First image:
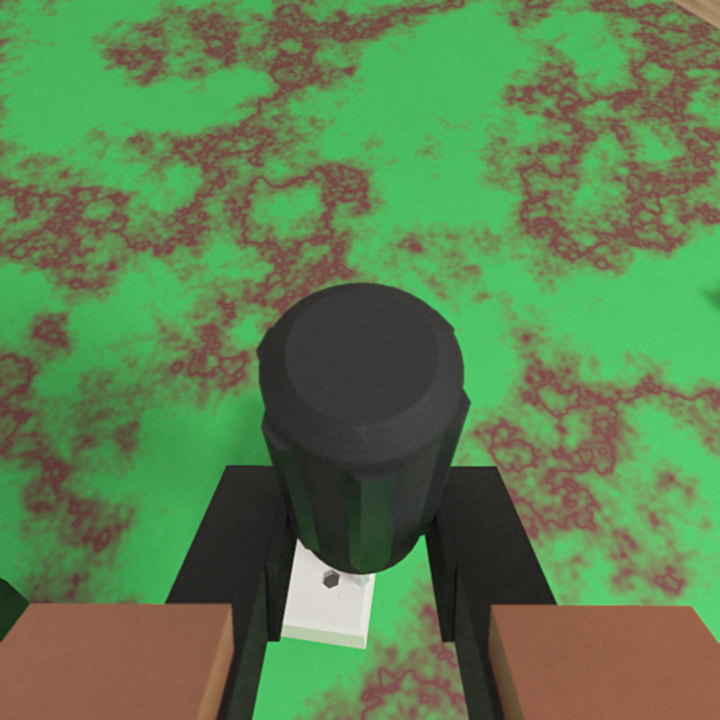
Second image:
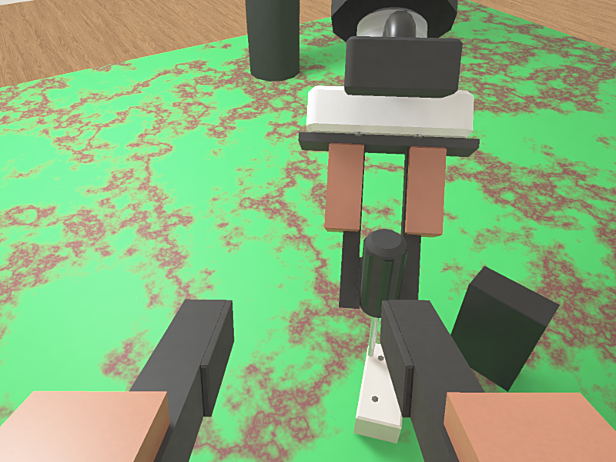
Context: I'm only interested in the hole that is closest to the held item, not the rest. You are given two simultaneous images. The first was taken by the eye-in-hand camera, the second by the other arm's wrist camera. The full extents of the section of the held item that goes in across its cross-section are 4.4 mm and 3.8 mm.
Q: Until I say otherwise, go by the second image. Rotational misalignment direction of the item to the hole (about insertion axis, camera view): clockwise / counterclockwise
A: counterclockwise

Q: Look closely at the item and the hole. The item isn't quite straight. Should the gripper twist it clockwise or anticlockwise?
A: clockwise

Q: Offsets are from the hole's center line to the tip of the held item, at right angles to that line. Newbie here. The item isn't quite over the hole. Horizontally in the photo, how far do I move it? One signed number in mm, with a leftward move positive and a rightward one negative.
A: -7.2 mm
